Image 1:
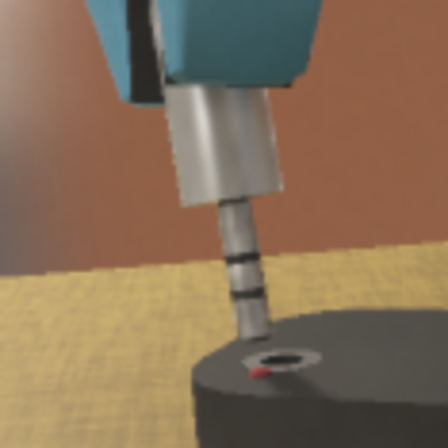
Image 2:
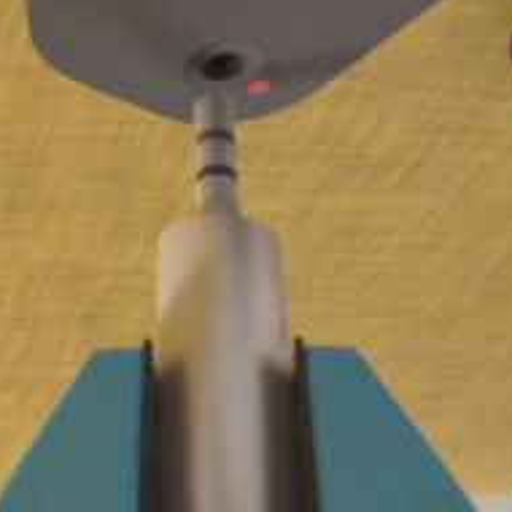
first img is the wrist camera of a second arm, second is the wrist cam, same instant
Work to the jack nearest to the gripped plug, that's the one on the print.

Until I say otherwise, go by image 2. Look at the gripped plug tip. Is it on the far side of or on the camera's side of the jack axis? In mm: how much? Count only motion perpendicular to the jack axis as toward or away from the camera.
1.8 mm to the far side
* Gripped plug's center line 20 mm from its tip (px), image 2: [222, 319]
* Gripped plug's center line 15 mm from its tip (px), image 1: [231, 189]
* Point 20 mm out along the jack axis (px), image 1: [266, 157]
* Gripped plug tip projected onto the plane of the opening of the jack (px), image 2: [209, 82]
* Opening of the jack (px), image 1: [282, 360]
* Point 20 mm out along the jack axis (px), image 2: [285, 272]
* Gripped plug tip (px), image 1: [256, 341]
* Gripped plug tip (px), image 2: [214, 99]
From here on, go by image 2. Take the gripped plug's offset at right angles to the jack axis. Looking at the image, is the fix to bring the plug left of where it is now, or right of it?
The fix is to bring it right.
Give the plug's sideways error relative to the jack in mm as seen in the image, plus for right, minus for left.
-1.6 mm
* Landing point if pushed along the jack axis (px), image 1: [258, 361]
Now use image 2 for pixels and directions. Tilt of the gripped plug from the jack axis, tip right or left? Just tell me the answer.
Right
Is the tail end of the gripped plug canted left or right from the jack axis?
Left
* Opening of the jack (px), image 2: [222, 66]
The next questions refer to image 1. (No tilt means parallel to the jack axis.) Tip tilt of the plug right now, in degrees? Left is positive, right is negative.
-4.7°
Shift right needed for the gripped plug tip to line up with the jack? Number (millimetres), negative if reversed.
2.3
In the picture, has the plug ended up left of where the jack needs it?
Yes
